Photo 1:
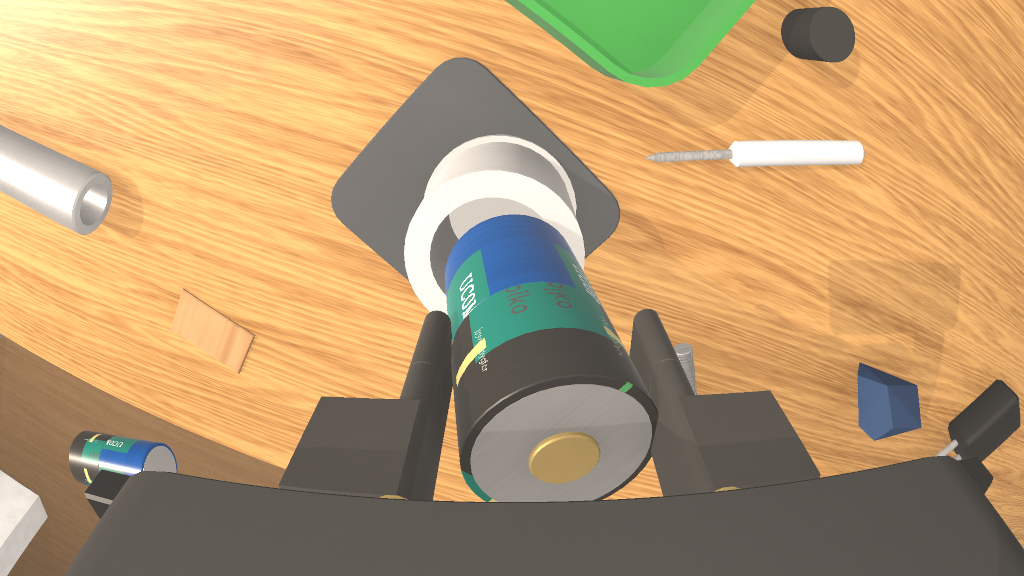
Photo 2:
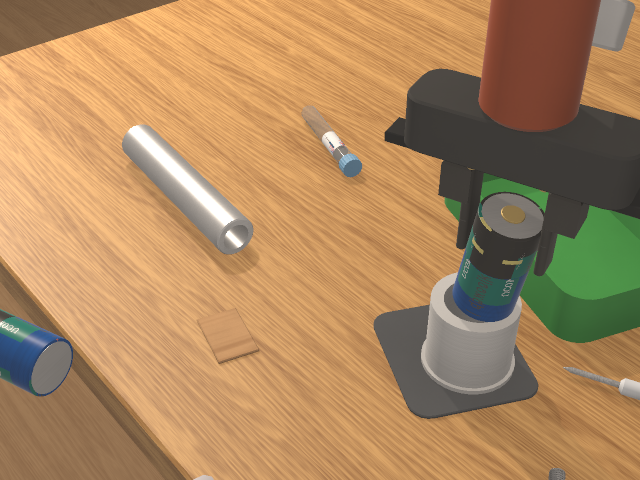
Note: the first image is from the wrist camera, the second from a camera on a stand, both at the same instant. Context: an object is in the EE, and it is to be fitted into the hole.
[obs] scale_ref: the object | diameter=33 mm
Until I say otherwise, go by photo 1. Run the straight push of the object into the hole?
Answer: No. Swing the object's rear end 9.2 degrees left and 3.5 degrees towards the camera, pivoting on its tip. Shift the object 4.5 mm left and 1.4 mm towards the camera. Then push it straight in.
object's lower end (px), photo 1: (510, 274)
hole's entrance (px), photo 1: (493, 259)
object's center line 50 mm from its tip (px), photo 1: (550, 409)
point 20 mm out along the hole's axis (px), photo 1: (490, 293)
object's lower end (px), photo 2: (483, 297)
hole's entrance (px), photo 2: (476, 300)
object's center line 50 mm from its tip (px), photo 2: (507, 231)
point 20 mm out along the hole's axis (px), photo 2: (480, 271)
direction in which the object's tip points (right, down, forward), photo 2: [-0.10, 0.68, 0.73]
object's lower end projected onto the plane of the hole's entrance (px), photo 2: (482, 305)
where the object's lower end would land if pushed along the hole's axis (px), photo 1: (510, 265)
